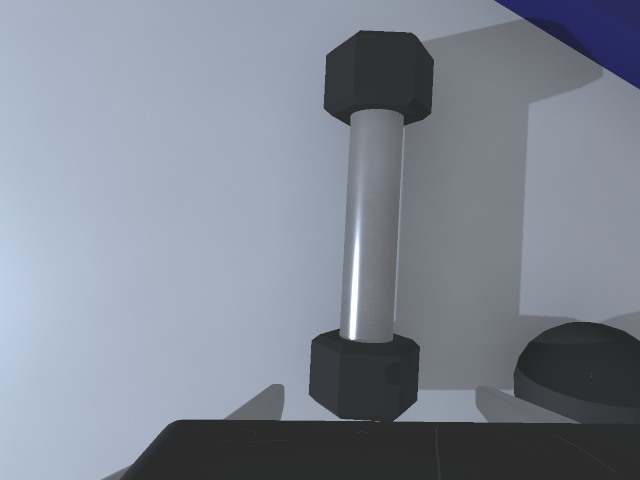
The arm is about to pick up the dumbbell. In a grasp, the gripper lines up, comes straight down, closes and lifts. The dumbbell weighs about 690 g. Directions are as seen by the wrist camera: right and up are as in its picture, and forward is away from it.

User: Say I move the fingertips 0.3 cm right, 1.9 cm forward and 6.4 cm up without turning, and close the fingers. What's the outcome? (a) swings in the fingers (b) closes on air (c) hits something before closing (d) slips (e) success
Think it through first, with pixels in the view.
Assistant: Open fingertips: [296, 221] and [466, 222]
Their height above the table: 4.2 cm
Way in: clear.
Between the pads: nothing. They close 0.9 cm short of it.
Answer: b
